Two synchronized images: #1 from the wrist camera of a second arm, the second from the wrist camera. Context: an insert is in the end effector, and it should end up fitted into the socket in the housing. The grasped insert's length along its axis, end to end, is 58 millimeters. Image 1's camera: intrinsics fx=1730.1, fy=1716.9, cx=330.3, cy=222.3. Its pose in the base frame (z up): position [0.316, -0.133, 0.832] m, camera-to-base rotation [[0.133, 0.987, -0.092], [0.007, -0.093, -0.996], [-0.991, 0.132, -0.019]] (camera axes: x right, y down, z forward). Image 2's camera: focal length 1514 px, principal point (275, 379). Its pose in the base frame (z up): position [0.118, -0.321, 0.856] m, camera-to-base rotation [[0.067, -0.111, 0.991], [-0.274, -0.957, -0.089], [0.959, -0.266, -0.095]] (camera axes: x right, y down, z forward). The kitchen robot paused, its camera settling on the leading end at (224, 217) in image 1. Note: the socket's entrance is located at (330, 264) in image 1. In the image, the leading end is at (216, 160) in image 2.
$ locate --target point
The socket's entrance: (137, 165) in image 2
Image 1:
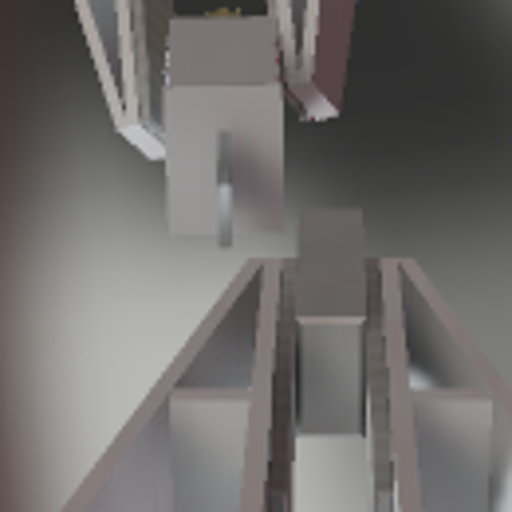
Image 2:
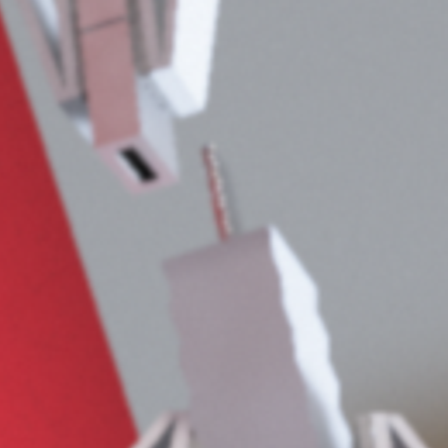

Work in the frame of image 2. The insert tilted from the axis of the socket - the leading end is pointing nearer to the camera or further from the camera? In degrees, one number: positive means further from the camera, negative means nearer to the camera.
+1

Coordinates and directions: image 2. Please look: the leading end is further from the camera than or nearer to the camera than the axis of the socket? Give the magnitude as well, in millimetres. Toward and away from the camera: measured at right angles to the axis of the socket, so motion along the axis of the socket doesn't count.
nearer, 6.3 mm

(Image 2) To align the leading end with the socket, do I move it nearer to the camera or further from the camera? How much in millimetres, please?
further, 6.3 mm

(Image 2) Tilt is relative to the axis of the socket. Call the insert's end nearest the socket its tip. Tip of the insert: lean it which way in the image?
Right

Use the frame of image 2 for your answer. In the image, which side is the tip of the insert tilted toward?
Left

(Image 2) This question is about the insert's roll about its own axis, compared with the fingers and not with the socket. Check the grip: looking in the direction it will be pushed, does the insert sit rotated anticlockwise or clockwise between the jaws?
It sits rotated anticlockwise between the jaws.

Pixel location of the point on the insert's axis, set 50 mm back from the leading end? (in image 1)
(225, 65)

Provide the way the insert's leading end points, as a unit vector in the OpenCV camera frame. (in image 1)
[0.05, 0.40, -0.92]

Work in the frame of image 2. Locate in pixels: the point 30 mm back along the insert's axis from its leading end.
(264, 388)

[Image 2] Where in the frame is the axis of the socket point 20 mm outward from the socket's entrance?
(155, 310)

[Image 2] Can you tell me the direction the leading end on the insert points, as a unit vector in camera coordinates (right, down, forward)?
[-0.19, -0.90, 0.40]

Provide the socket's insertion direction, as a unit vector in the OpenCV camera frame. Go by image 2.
[-0.14, -0.91, 0.39]

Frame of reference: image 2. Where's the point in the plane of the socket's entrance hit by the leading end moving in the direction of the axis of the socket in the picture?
(211, 127)

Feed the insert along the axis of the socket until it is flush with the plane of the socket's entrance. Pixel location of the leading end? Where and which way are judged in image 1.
(221, 234)
